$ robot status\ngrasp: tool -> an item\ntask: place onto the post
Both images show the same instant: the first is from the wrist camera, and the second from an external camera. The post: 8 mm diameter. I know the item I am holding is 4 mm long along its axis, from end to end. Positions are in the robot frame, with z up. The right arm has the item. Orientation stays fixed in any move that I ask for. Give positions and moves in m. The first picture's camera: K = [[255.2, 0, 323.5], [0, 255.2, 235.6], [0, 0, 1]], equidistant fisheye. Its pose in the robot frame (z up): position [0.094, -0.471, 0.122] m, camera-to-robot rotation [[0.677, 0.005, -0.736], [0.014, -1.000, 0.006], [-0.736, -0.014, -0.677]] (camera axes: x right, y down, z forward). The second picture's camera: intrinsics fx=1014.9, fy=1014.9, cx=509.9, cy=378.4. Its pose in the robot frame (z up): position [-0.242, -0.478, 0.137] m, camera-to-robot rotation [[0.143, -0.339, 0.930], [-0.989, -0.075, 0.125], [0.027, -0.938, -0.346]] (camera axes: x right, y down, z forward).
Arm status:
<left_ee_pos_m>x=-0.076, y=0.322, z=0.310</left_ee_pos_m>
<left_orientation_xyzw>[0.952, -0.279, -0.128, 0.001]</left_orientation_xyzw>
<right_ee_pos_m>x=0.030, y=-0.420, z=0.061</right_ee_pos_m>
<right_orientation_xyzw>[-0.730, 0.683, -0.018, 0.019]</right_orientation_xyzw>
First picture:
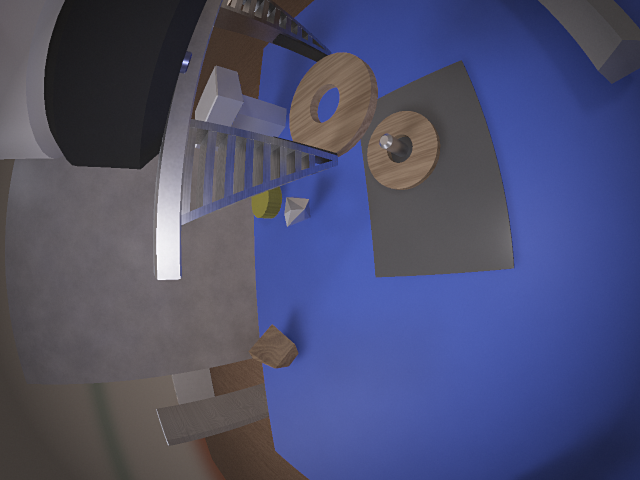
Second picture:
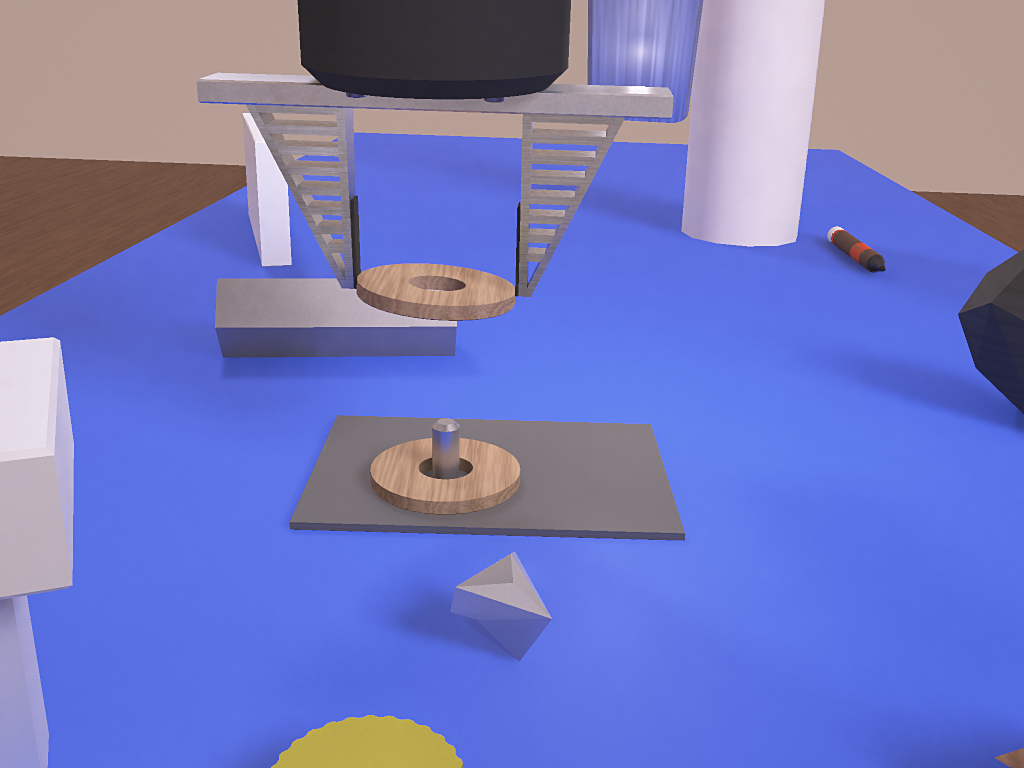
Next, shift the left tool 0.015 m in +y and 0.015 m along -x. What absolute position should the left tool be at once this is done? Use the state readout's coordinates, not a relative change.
x=-0.091, y=0.337, z=0.310
